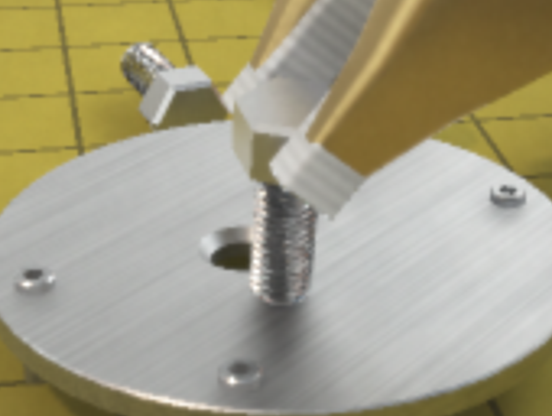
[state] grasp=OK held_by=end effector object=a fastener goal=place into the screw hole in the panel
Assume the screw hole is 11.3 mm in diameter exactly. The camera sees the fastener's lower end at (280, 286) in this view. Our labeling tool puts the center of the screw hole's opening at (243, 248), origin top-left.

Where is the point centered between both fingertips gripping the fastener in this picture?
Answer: (273, 156)

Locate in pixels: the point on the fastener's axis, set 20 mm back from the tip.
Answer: (288, 181)

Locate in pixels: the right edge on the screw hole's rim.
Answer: (277, 248)

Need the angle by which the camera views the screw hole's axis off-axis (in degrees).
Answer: 61

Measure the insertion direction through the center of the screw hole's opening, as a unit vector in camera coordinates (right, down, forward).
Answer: [-0.02, 0.92, 0.39]

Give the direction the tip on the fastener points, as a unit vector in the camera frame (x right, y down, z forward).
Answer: [-0.08, 0.86, 0.51]

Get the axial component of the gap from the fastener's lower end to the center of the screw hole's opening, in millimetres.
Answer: 1.8

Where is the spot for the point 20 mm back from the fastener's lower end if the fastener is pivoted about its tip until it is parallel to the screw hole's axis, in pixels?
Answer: (281, 172)

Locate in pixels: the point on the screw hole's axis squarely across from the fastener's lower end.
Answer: (243, 238)

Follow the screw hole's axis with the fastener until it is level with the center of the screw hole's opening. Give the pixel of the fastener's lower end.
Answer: (280, 296)

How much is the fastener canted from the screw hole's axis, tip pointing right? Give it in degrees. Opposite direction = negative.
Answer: -3

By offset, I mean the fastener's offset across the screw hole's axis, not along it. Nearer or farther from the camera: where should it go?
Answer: farther

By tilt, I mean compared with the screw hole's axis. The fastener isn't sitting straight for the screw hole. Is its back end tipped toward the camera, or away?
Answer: Toward

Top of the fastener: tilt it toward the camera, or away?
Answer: Away

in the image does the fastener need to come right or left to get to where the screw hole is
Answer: left

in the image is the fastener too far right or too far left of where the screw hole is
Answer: too far right
